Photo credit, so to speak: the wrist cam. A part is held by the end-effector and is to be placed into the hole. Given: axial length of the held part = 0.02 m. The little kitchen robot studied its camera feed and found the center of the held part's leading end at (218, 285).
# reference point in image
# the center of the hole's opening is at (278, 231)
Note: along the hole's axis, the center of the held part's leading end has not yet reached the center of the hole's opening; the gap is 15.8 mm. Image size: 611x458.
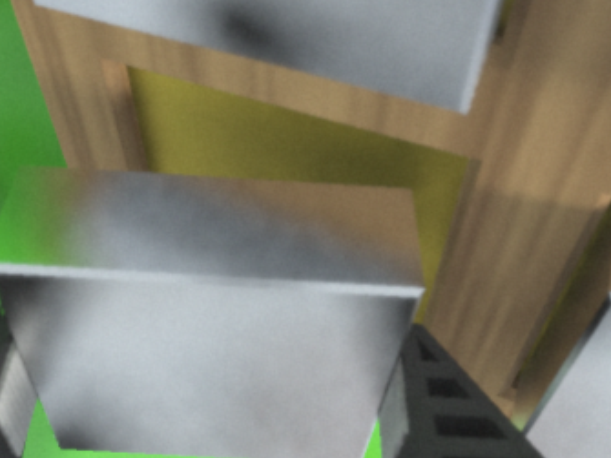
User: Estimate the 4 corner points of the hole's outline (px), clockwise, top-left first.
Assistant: (111, 69), (466, 166), (411, 360), (159, 272)
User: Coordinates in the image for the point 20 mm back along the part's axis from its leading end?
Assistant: (207, 386)
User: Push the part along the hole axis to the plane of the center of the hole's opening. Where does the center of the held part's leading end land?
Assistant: (253, 222)
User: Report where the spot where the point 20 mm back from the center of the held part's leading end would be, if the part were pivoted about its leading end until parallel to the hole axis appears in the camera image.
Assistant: (166, 380)
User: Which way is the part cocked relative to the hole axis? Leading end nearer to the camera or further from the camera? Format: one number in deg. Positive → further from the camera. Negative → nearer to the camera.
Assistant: 8
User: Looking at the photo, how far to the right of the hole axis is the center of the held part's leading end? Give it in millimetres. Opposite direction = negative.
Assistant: -5
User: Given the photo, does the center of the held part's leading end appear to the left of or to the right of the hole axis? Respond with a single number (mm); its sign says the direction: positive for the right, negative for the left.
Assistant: -5
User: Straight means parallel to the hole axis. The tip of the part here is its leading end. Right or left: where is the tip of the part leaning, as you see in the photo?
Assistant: left
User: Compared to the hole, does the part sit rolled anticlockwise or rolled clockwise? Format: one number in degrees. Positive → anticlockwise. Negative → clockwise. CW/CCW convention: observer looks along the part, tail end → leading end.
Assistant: -3
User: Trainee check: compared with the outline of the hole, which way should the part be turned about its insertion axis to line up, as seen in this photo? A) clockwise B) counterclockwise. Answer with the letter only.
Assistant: B
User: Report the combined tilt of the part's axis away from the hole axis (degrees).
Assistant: 21 deg
